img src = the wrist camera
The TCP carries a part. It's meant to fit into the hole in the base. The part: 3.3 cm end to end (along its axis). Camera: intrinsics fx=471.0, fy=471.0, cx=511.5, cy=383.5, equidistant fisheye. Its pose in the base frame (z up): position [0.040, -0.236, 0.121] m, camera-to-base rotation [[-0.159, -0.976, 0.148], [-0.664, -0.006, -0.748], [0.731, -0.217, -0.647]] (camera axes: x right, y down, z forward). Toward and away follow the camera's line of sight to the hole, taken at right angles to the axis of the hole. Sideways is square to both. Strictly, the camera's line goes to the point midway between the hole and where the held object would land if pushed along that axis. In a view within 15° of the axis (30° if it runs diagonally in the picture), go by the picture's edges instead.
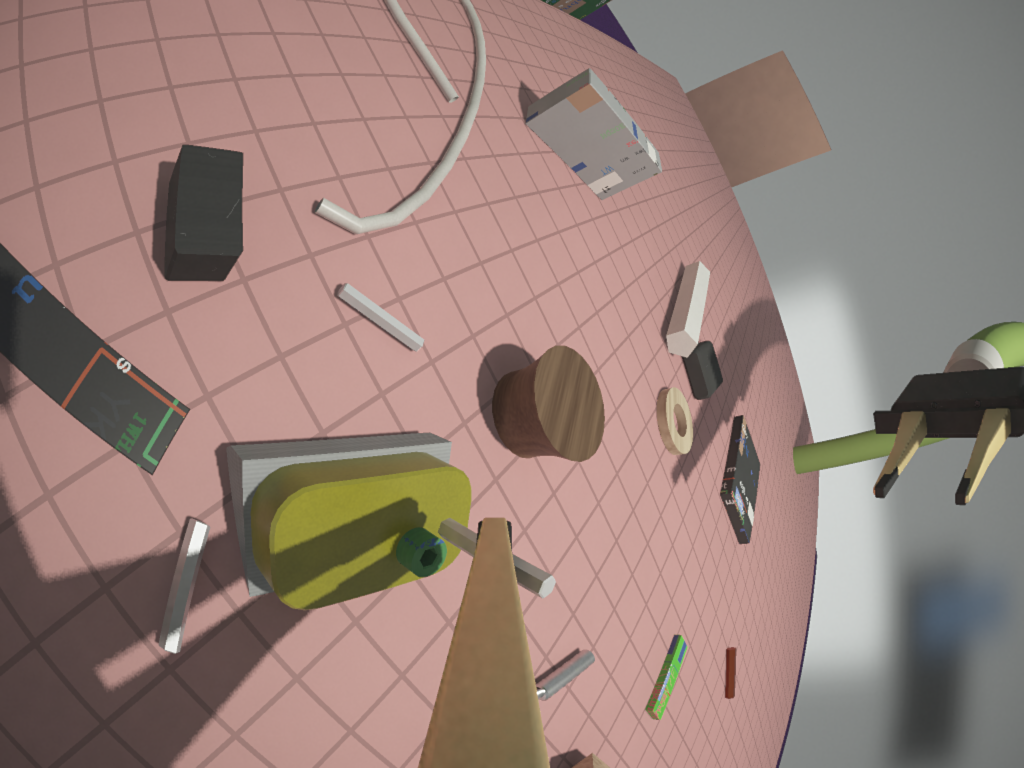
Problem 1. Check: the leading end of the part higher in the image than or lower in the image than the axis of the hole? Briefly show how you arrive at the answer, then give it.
Leading end at (445, 527), hole at (429, 558)
Gap along the axis ≈ 2.0 mm
Pushed straight in, it lands at (440, 524)
Its miss has a component of 34.2 px toward the top of the picture
Scale that way ≈ 3.92 px/mm
Offset = 34.2 / 3.92 = 8.7 mm
=> Higher

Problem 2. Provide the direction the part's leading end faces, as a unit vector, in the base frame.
[0.40, 0.00, -0.91]

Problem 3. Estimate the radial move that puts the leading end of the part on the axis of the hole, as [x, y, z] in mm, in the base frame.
[-8.5, 2.3, -3.8]

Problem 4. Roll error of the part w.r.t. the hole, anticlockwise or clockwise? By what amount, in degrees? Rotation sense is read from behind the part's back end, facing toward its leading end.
Anticlockwise, 13°

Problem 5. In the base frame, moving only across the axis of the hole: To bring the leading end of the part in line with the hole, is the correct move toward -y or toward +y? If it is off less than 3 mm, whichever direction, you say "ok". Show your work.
Move toward the bottom of the picture ≈ 8.7 mm, along [-0.72, 0.62, -0.32]
Move away from the viewer ≈ 3.9 mm, along [-0.56, -0.79, -0.25]
y: 8.7 × 0.62 + 3.9 × -0.79 = 2.3 mm
=> ok

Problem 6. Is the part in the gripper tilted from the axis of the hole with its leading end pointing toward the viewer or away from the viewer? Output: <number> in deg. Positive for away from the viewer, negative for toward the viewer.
0

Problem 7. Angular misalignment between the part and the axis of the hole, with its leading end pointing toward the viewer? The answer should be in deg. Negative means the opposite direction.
0

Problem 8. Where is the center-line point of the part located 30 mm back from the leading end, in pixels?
(539, 582)

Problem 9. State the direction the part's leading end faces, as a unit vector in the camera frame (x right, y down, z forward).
[-0.73, -0.20, 0.65]

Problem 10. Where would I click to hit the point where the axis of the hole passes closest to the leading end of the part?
(434, 561)
